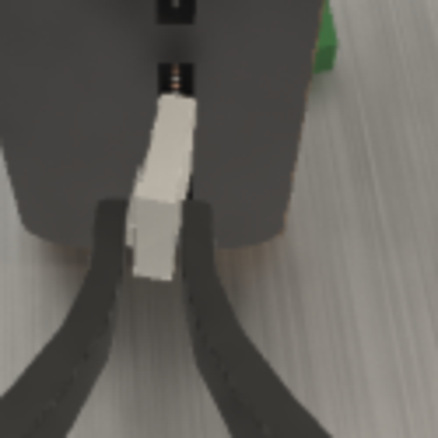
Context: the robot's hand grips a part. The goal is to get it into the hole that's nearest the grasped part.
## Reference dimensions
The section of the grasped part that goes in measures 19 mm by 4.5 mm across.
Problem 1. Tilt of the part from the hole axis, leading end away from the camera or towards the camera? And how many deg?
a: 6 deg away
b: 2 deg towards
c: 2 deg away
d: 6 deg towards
a

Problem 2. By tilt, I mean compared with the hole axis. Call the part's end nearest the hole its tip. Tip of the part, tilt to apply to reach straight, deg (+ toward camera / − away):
6°

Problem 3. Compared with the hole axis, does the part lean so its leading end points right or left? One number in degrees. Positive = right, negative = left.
10

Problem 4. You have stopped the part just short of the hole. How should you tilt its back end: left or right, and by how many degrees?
Right, 10°

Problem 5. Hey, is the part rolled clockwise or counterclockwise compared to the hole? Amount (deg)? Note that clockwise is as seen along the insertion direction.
Clockwise, 2 deg

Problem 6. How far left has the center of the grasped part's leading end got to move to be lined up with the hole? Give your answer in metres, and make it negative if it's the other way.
0.0001

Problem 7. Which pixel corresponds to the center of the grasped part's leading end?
(176, 135)

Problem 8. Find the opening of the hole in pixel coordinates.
(176, 99)

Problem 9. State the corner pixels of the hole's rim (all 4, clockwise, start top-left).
(157, 62), (194, 62), (193, 132), (159, 132)

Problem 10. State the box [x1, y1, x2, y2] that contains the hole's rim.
[157, 62, 194, 132]

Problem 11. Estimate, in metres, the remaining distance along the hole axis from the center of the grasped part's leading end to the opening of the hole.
0.0057 m

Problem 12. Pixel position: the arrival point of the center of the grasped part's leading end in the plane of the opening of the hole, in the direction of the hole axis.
(176, 98)
